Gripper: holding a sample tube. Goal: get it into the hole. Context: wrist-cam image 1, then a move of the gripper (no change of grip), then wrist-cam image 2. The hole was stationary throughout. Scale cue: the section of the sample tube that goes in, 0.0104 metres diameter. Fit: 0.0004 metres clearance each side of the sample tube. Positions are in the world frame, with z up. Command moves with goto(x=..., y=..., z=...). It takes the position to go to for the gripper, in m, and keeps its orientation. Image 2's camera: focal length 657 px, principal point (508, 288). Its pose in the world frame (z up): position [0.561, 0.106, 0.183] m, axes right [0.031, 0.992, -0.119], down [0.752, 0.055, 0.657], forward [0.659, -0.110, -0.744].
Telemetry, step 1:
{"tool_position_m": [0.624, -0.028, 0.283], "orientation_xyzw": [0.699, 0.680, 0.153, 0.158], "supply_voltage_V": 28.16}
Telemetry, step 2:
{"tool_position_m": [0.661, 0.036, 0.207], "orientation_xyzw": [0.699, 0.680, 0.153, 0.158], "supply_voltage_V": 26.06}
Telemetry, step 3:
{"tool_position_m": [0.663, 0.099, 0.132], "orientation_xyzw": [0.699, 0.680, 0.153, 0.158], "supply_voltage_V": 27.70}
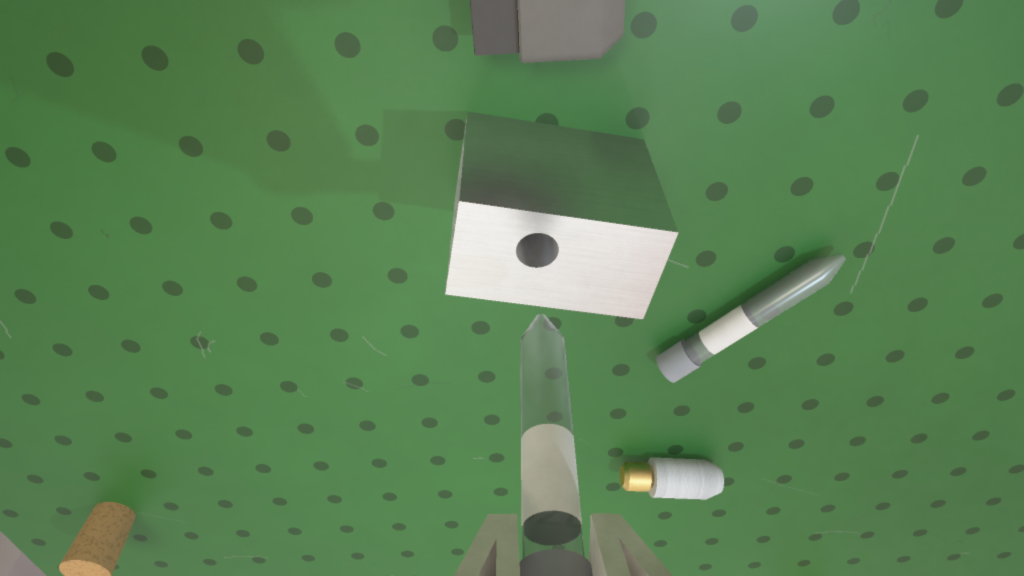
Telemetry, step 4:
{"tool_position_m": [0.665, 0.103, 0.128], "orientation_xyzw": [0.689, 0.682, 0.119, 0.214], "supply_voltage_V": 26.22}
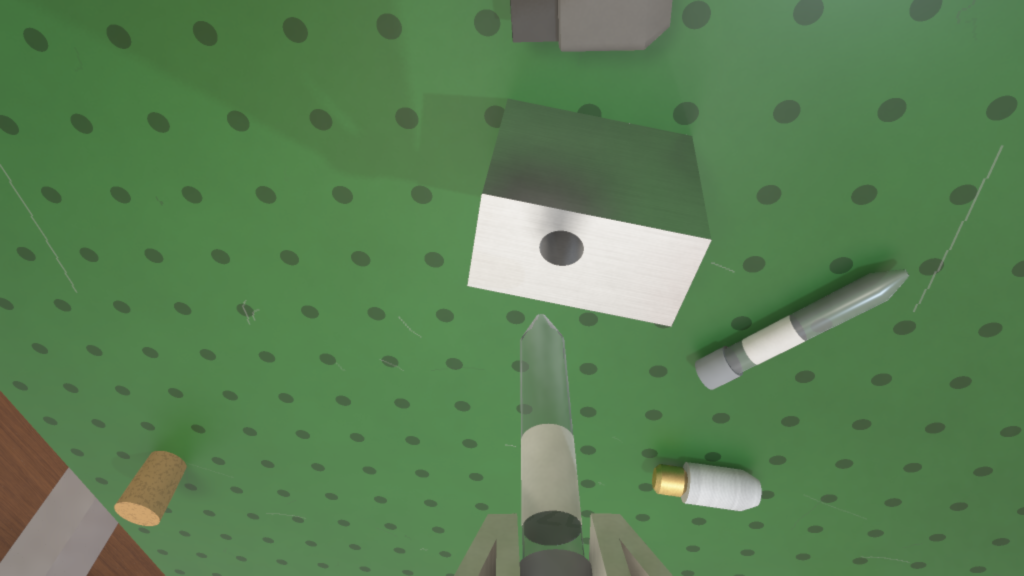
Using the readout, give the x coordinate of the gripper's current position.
0.665
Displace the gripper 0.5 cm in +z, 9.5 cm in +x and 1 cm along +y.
goto(x=0.760, y=0.113, z=0.133)
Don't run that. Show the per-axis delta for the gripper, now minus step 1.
[0.041, 0.131, -0.155]
